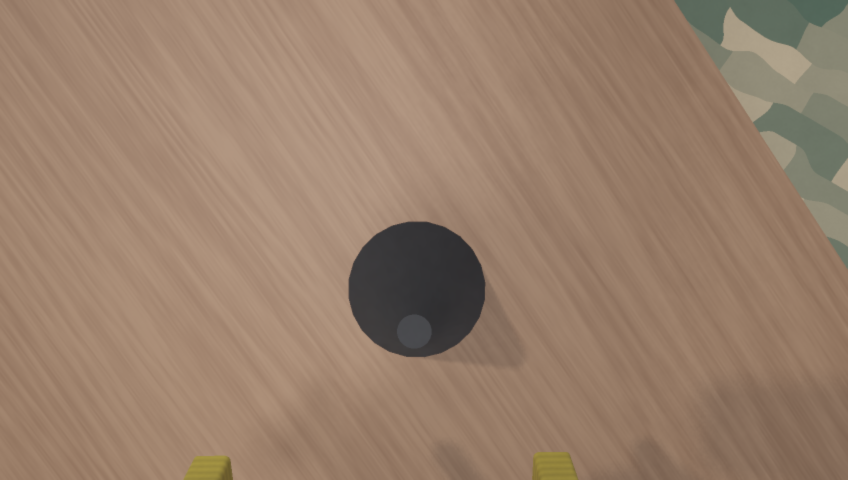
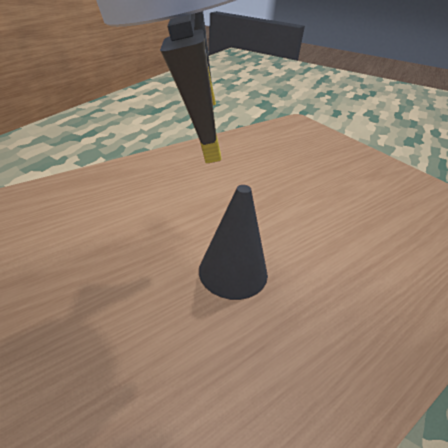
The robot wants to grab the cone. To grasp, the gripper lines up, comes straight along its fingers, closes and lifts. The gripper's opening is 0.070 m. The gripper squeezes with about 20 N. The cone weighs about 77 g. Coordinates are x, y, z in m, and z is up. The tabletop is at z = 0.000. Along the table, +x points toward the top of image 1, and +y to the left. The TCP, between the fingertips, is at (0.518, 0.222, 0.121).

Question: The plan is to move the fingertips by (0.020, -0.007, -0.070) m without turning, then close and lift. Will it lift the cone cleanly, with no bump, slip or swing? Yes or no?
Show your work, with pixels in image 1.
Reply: Open fingertips: (313, 324) and (519, 322)
Their height above the table: 0.051 m
Way in: clear.
The fingers overlap it by 0.023 m from their tips.
Width at the pads: 0.026 m
Once gripped, the pads press on it about 15° from head-on.
Weight: about 77 g
Center of mass: (416, 299)
The pads can hold that.
Answer: Yes

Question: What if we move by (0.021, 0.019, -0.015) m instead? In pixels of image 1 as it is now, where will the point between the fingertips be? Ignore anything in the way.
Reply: (311, 361)

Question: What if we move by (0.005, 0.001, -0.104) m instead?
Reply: (397, 343)

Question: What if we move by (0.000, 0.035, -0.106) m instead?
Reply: (311, 354)

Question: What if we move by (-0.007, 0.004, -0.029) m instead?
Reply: (374, 447)

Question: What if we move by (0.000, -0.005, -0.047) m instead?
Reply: (409, 402)

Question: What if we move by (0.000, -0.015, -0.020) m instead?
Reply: (443, 436)
